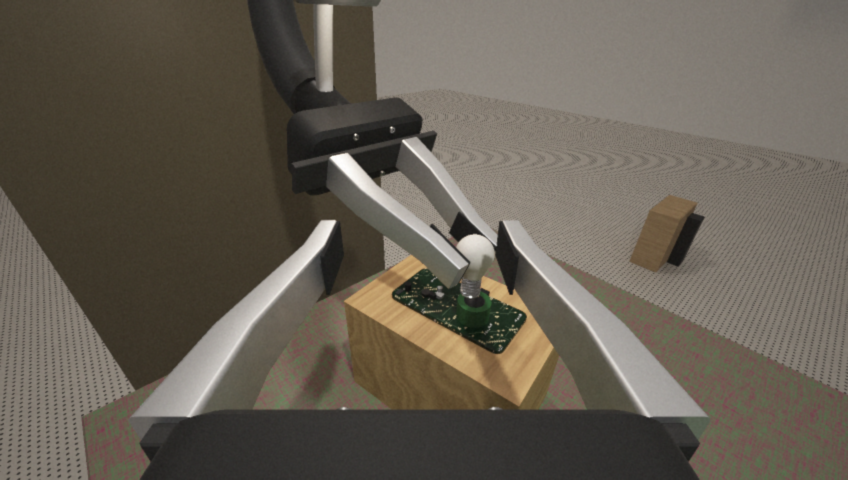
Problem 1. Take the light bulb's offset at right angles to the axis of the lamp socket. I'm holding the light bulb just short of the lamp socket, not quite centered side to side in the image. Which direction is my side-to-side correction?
Rightward.
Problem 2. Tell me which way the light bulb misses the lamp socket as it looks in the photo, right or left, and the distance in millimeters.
Left, 3.8 millimeters
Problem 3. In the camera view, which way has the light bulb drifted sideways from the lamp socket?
To the left
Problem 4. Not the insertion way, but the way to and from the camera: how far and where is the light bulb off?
6.4 mm too close to the camera
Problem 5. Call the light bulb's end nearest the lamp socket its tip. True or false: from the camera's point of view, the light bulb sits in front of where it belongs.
True
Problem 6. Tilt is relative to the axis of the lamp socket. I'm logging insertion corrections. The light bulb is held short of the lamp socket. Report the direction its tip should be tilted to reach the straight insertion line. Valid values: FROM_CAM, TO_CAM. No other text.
FROM_CAM
